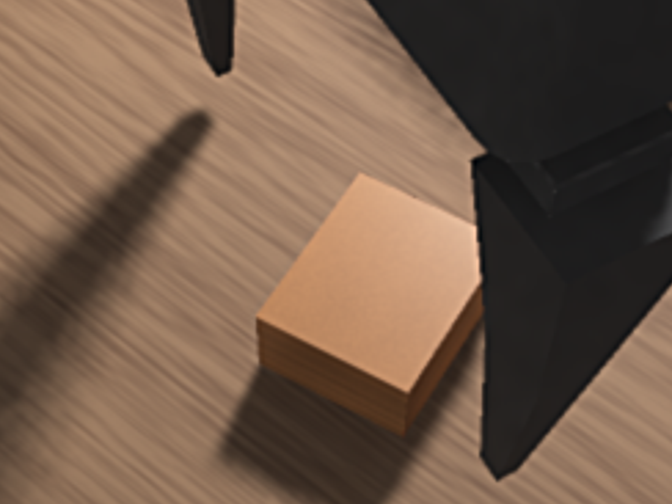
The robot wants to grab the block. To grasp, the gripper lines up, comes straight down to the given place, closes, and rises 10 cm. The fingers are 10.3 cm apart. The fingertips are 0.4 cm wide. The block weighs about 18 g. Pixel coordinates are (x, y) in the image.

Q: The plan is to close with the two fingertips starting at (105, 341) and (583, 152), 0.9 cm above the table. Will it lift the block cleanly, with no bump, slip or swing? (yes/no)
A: no
